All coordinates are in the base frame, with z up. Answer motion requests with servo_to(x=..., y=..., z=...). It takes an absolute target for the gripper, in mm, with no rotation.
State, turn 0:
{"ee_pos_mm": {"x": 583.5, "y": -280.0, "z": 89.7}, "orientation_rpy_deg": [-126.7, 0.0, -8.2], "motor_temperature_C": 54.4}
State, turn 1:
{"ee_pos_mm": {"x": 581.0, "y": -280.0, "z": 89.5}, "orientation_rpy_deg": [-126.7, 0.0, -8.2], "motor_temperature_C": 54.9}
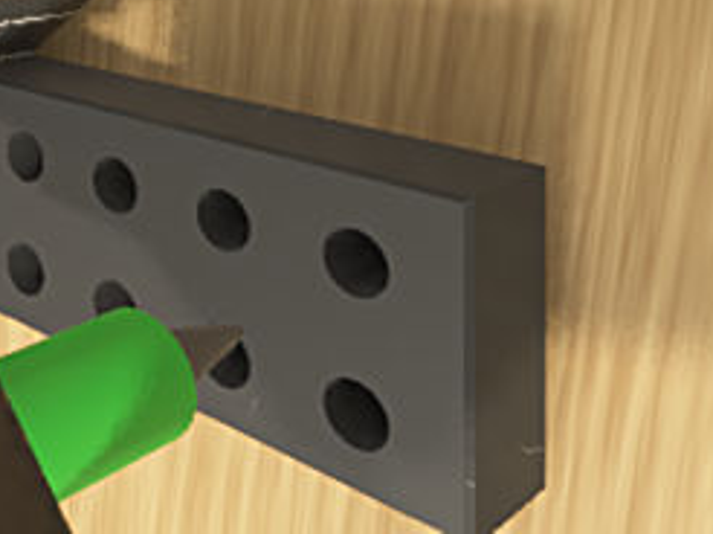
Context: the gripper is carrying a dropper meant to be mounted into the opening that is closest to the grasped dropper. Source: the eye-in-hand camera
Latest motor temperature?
54.9 C
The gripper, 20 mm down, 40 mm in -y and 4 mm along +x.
servo_to(x=585.0, y=-320.0, z=69.5)
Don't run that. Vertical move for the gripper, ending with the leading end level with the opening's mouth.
servo_to(x=581.0, y=-280.0, z=65.5)
